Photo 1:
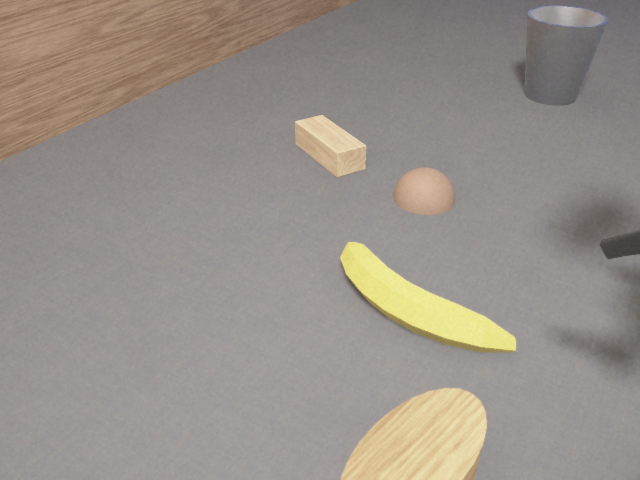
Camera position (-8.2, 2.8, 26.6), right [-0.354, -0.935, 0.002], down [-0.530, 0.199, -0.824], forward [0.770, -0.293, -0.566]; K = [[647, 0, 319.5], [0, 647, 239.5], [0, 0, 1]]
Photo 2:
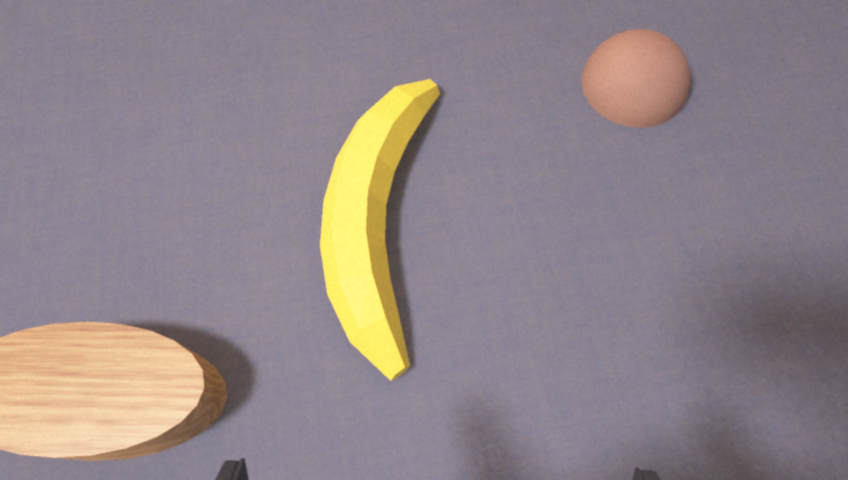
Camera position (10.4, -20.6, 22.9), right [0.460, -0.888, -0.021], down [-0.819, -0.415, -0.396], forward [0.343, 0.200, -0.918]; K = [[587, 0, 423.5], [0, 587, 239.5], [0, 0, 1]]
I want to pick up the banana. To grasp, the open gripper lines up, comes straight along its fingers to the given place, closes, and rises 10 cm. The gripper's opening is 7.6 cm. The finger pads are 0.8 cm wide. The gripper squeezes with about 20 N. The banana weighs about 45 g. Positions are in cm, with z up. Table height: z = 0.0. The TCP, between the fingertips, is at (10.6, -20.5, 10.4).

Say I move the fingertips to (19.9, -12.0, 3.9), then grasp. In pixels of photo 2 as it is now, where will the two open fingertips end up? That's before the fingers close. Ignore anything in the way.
(249, 138) and (447, 140)

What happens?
The fingers miss it, and close on air.

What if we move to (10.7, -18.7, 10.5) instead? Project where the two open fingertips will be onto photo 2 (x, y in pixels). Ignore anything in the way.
(176, 422) and (548, 430)

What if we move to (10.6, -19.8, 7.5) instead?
(259, 462) and (567, 469)

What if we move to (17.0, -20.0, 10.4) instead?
(379, 207) and (701, 210)

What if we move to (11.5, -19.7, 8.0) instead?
(271, 424) and (585, 431)

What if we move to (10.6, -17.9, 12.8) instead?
(81, 394) and (529, 403)

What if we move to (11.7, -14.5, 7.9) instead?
(111, 326) and (397, 331)
